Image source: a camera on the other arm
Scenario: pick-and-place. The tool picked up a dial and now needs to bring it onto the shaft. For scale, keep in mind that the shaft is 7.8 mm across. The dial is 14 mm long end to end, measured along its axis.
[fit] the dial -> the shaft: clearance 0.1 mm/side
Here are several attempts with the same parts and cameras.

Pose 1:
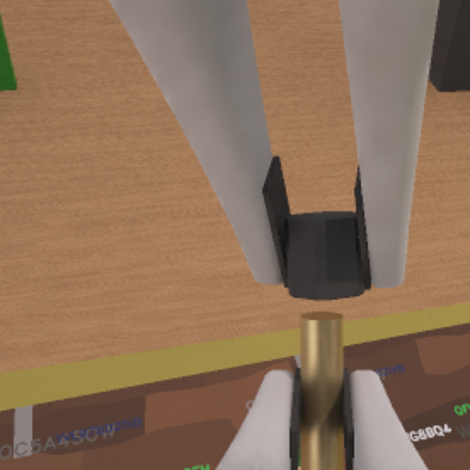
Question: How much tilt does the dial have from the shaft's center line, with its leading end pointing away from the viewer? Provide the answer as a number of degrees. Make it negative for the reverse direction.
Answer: +3
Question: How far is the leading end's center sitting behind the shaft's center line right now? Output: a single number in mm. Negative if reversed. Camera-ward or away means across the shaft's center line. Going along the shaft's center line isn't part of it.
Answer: -1
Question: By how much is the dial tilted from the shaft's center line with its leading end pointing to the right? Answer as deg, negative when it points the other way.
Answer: +3
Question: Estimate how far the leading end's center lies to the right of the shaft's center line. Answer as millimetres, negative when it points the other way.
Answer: +1
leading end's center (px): (328, 291)

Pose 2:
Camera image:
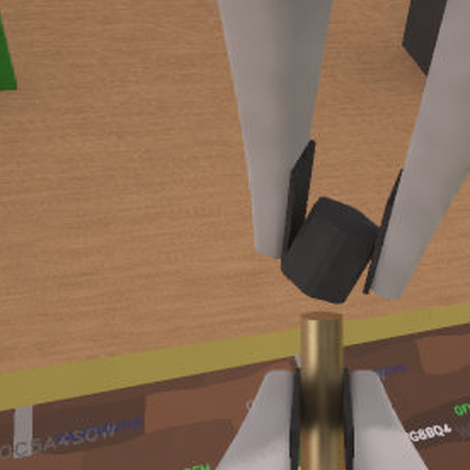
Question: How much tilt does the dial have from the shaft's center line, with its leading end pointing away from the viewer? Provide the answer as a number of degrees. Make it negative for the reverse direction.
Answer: +20
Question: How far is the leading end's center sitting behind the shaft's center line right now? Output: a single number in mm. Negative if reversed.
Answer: +3
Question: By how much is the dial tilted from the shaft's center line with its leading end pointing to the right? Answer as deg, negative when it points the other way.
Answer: -27
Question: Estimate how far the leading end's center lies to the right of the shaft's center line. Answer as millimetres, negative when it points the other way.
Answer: -1
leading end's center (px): (314, 280)

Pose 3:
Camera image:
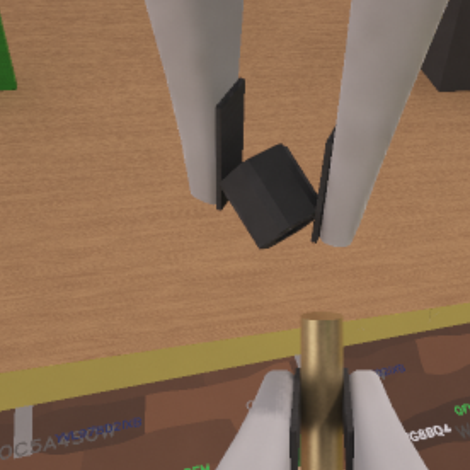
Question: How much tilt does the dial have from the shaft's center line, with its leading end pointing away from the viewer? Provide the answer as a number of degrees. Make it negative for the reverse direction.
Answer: -10
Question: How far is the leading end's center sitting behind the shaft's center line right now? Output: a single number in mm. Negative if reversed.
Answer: 0
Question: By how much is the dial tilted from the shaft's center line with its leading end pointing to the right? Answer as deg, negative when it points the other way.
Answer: +32
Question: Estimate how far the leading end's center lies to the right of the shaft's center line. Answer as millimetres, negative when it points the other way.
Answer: -5
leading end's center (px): (294, 230)

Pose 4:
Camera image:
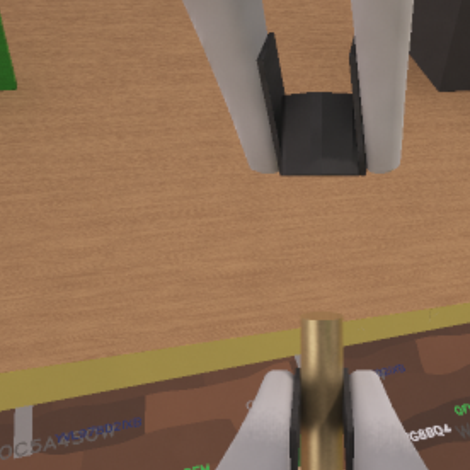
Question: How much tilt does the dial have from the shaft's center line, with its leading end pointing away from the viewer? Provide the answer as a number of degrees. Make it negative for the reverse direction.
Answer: 0
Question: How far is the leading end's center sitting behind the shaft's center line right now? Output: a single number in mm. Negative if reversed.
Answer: 0
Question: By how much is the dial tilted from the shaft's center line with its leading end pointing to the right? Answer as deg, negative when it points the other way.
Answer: 0
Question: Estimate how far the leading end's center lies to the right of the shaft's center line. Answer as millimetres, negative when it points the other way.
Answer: 0
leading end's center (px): (321, 176)

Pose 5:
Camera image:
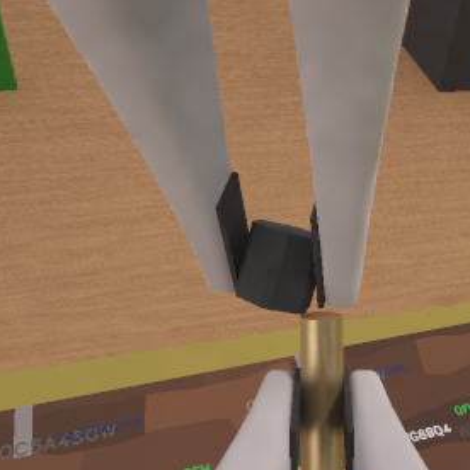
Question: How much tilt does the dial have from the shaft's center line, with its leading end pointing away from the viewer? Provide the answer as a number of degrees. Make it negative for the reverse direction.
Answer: +2
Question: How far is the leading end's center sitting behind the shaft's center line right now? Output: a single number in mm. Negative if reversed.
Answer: +2
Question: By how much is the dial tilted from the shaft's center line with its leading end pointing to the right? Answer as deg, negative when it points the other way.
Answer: -14
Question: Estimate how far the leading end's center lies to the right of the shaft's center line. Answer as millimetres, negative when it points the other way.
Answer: -9
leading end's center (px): (272, 301)
